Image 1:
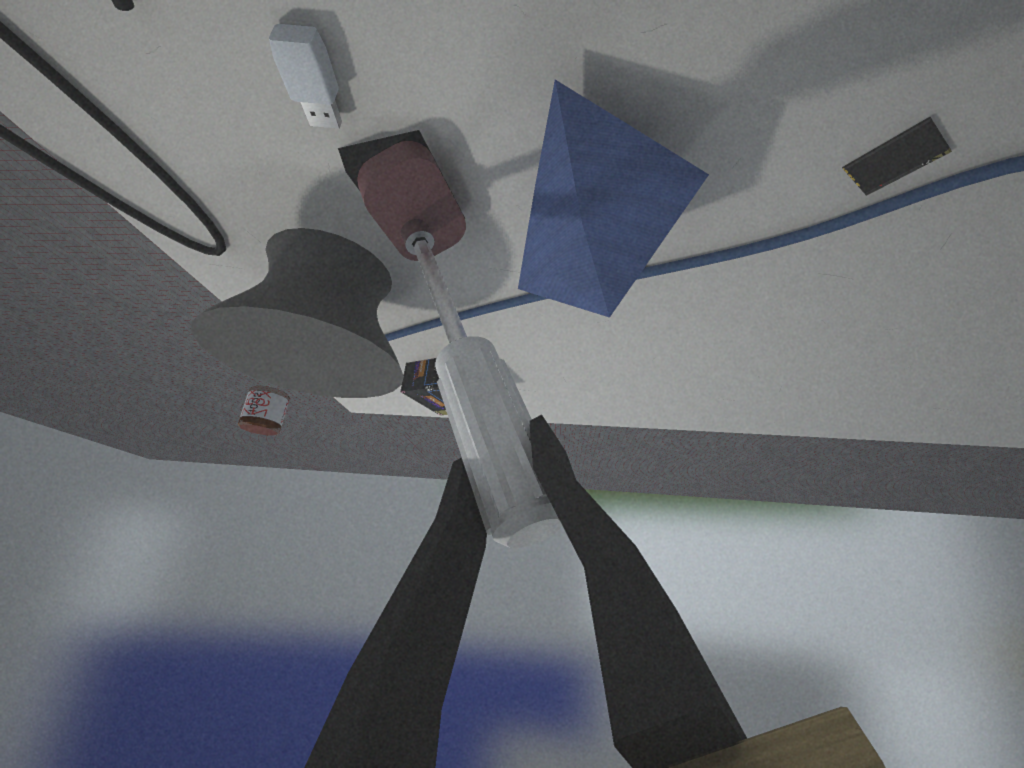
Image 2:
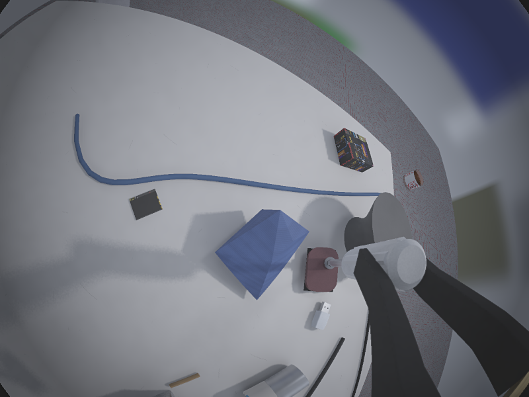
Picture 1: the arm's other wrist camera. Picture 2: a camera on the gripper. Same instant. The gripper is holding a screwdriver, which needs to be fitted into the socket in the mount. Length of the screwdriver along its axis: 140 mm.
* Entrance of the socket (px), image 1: (420, 243)
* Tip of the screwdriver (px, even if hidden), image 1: (421, 246)
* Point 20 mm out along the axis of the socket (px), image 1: (432, 273)
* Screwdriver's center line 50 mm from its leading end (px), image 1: (450, 318)
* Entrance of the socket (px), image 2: (330, 262)
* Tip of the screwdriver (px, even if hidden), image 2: (330, 262)
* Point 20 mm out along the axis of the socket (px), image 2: (335, 260)
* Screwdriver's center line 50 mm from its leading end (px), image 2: (345, 263)
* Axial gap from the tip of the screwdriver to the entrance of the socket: 1.7 mm
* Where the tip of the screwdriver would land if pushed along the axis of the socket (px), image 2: (330, 262)
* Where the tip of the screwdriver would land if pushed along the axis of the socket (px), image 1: (420, 243)
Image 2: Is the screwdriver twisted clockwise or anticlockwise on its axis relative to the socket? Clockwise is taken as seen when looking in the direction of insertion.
Anticlockwise
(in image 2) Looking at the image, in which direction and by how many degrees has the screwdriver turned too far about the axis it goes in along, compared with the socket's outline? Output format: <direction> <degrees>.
counterclockwise 7
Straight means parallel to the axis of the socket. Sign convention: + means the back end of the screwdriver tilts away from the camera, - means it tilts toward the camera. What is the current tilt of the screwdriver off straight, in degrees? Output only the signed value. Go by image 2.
-3
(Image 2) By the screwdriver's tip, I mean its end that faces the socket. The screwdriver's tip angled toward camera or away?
away
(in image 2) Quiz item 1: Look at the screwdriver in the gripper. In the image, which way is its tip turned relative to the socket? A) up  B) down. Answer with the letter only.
A
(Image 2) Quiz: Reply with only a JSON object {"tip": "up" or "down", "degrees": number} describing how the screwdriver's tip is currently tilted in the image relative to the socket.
{"tip": "up", "degrees": 6}
